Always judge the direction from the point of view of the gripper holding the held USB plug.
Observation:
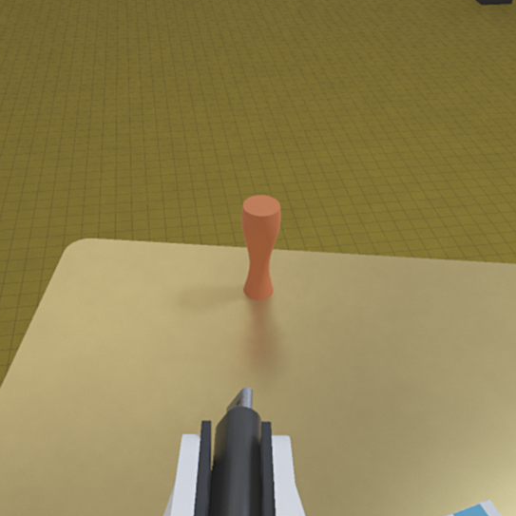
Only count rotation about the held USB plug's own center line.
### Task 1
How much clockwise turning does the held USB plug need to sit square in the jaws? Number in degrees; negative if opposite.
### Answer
-31
